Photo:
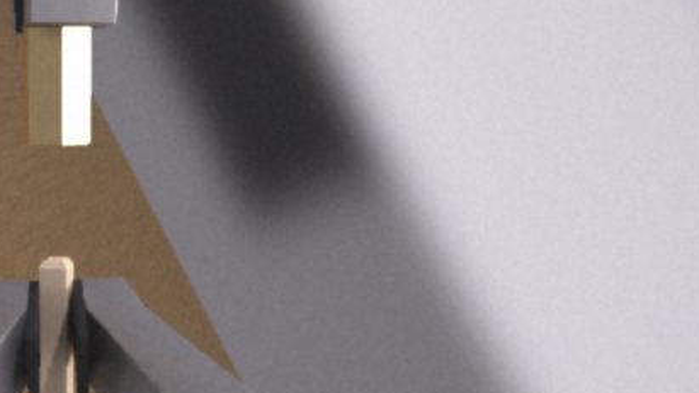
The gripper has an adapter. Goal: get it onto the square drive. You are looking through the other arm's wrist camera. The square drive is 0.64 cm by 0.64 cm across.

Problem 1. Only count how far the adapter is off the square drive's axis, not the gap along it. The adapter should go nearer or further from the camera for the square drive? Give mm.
Nearer, 7 mm.

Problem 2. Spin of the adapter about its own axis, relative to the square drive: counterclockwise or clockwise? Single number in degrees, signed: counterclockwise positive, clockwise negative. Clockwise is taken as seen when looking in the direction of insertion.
-7
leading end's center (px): (56, 143)
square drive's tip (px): (56, 258)
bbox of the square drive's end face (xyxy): [41, 255, 70, 262]
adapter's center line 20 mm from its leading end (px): (55, 49)

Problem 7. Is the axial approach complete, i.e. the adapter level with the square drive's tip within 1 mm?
no
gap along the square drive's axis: 24 mm
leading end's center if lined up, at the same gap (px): (55, 146)
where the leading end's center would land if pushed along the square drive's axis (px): (56, 251)
